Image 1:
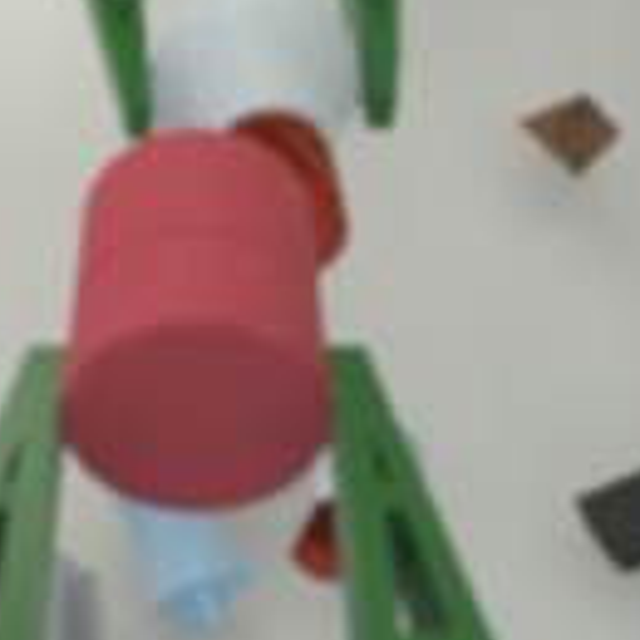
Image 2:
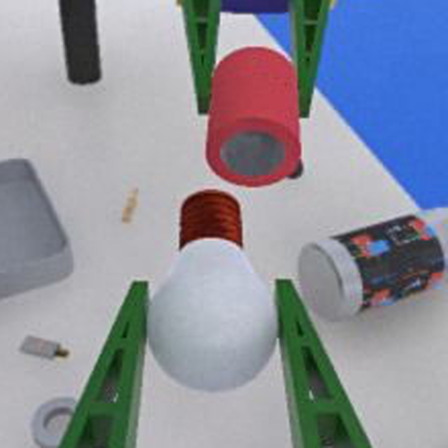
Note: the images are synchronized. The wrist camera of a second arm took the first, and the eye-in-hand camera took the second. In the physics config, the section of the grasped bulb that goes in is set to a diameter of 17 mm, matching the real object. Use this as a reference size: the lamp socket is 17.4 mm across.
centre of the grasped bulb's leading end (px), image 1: (284, 237)
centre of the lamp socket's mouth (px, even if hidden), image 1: (196, 225)
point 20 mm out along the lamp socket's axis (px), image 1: (196, 129)
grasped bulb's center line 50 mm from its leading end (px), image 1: (244, 38)
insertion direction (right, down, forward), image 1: [0.00, 0.61, -0.79]
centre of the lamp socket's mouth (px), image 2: (252, 154)
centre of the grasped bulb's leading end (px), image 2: (210, 208)
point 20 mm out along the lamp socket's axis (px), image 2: (251, 210)
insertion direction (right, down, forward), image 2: [0.07, -0.77, 0.63]
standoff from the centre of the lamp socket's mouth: 11.2 mm
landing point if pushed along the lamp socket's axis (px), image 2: (212, 179)
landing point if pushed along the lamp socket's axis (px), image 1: (289, 294)
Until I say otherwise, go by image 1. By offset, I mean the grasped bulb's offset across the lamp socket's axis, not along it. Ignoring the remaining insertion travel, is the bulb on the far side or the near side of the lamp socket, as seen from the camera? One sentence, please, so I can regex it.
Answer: It is on the far side.
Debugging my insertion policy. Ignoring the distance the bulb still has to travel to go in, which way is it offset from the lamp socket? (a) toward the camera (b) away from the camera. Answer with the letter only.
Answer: b
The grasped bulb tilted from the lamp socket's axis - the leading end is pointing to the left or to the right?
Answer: right
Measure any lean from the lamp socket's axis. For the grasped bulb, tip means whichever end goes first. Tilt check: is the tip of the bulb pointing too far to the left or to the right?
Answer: right
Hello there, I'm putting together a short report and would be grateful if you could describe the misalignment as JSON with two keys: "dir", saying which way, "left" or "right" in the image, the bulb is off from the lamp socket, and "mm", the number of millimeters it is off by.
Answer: {"dir": "right", "mm": 10.3}
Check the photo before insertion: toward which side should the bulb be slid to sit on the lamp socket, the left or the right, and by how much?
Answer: The left, 10.3 mm
